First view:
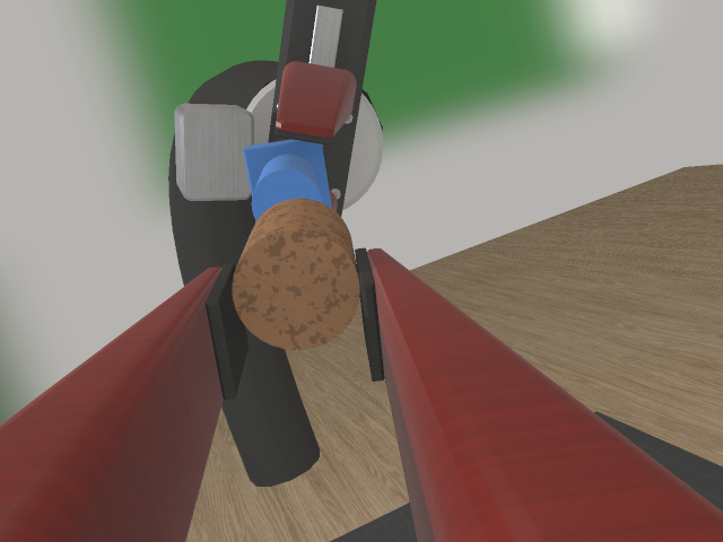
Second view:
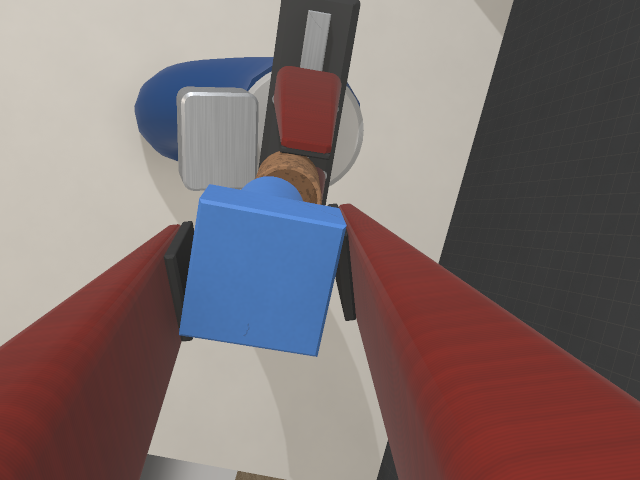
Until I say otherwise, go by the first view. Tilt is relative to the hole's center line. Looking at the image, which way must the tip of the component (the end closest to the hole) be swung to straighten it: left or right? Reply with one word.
left

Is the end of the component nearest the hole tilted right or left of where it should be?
right

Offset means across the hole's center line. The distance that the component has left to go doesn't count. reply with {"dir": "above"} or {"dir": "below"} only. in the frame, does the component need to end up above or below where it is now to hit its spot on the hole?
{"dir": "below"}

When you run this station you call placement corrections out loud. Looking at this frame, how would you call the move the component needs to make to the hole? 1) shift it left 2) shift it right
2
